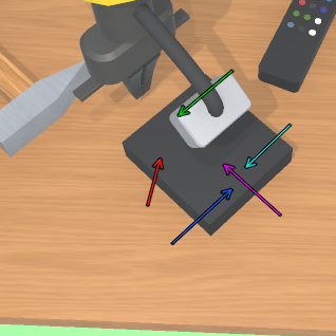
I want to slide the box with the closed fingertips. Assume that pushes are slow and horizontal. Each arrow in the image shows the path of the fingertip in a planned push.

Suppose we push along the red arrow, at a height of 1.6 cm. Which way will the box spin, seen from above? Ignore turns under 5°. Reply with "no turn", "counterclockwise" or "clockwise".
clockwise
